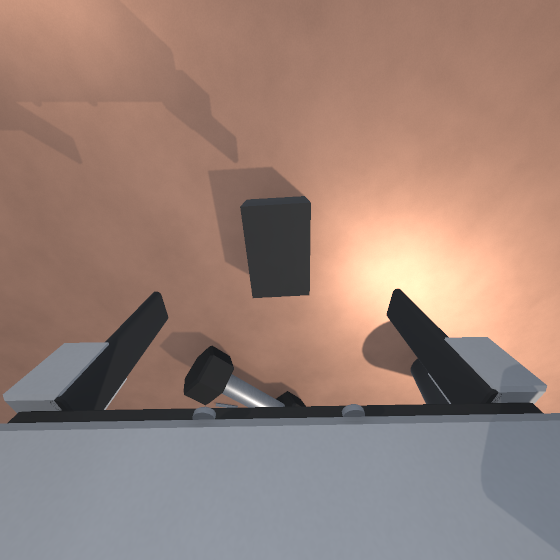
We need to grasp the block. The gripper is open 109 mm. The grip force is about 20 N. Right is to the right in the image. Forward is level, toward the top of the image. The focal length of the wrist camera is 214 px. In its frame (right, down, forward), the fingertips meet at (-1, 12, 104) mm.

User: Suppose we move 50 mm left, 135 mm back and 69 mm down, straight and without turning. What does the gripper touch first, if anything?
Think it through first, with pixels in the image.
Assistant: Path of the gripper's tip: (277, 304) to (231, 372)
Height above the table: 115 mm to 46 mm
Nothing is in the way.
Answer: Nothing

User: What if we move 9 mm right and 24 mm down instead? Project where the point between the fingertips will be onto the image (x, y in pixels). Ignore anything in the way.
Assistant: (292, 280)
